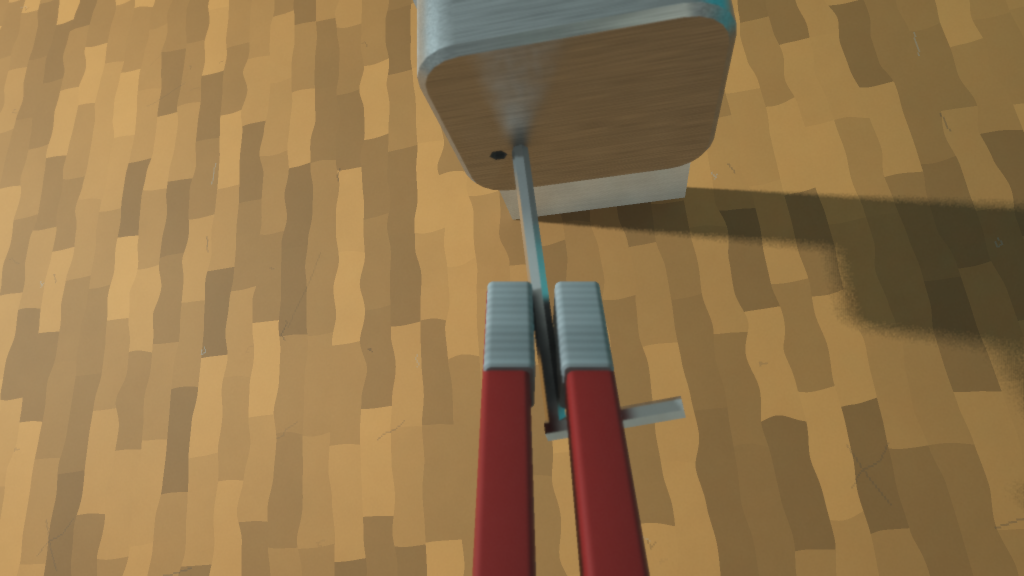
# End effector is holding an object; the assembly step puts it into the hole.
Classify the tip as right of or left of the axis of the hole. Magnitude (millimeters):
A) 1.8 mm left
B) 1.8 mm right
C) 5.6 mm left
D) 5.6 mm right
D

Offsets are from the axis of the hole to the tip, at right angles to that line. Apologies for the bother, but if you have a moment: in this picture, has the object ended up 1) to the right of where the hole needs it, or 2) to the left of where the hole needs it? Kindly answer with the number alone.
1

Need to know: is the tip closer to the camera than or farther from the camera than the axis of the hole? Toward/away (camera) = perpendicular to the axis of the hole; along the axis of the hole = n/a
closer

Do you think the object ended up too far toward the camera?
Yes

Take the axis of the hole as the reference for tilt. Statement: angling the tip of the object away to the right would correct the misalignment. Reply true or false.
true

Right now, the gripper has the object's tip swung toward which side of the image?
Left

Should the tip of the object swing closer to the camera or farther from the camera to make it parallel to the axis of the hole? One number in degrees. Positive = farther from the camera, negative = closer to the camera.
-8

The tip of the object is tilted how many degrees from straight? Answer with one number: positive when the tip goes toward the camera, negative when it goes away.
-8°

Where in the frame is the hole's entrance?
[498, 155]

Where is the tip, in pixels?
[519, 149]

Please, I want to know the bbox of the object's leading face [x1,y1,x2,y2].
[511, 143, 527, 154]

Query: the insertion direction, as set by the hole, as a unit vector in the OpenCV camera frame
[-0.05, -0.94, 0.33]

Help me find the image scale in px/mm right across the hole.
3.8

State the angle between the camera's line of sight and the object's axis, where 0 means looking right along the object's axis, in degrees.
51

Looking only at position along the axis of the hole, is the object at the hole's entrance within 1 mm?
yes

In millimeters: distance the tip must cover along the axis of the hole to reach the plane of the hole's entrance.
0.4 mm

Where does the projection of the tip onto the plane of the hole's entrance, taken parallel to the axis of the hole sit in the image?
[519, 147]

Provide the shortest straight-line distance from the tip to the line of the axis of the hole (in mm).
6.4
